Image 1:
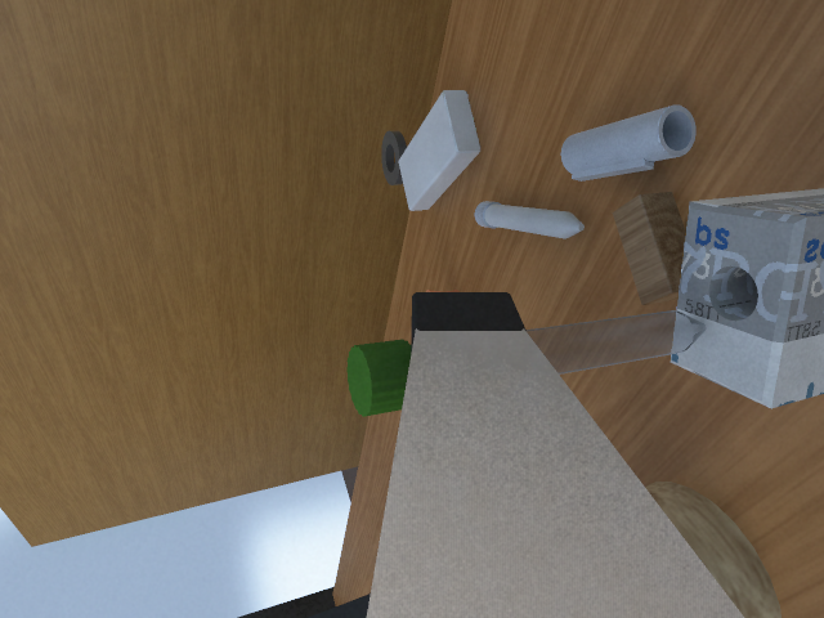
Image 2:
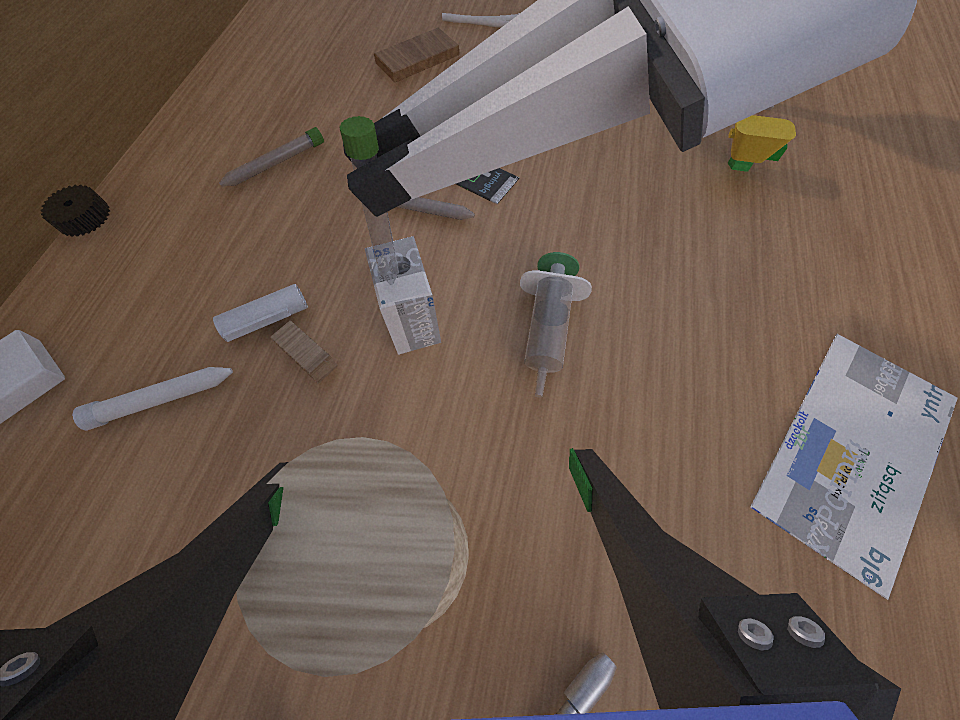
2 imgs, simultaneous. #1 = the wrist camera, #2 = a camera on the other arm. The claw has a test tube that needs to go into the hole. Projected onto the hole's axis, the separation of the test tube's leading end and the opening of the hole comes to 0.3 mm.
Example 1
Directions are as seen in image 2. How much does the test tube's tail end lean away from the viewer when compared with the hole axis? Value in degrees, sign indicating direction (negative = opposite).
4

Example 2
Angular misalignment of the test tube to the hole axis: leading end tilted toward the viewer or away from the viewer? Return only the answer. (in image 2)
toward

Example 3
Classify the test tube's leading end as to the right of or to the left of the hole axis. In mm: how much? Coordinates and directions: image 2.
left, 6 mm

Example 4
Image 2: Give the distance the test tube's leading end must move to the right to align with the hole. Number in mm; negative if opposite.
6

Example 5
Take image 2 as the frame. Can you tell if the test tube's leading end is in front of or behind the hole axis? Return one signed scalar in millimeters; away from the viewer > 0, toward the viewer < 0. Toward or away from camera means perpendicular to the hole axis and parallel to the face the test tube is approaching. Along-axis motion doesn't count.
-10

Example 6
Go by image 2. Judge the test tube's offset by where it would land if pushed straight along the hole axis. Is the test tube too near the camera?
Yes

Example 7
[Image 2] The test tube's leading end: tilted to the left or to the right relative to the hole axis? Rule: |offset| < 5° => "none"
none

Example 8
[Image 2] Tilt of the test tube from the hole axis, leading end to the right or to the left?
left

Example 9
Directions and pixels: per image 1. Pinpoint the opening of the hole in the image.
(732,293)

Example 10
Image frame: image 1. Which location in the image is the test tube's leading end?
(701,327)

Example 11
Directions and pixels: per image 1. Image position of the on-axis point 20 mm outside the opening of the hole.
(659,306)

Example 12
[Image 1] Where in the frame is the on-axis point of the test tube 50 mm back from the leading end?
(521,355)

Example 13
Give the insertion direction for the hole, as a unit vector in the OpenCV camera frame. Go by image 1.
[0.93, -0.14, 0.35]

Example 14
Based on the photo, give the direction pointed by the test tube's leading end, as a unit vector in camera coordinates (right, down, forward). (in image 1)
[0.90, -0.09, 0.42]

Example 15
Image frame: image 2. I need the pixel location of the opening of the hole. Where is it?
(399,265)

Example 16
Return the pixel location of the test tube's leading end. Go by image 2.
(391,282)

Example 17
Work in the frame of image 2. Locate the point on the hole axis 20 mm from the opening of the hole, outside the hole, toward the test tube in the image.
(392,239)

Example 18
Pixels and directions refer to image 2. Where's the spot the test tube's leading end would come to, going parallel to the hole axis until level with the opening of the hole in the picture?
(391,283)

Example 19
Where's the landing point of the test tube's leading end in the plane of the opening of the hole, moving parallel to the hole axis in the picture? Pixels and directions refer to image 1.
(702,327)

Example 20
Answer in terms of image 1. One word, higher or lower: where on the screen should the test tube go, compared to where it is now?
higher
